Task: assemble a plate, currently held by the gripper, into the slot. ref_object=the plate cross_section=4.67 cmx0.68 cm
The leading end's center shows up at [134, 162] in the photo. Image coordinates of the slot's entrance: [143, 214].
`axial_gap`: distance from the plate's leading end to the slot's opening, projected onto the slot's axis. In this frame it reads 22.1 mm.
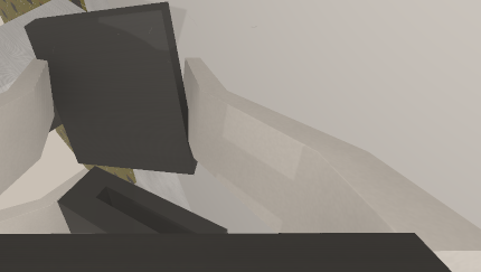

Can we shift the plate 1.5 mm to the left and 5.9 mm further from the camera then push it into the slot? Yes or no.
No. That move goes the wrong way. Tilt the plate's rear end 2 deg to the right and 3 deg nearer to the camera, pivoting on its leading end. Twist it 18 deg clockwise, as seen from its rear end. Move the plate 1.5 mm to the left and 5.9 mm nearer to the camera. Then slide it straight in.
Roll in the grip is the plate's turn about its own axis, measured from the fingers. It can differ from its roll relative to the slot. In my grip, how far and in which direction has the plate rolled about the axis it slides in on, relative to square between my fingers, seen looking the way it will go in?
23° clockwise
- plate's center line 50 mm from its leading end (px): [98, 41]
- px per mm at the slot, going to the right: 2.5
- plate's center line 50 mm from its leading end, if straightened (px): [105, 43]
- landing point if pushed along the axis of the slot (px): [144, 202]
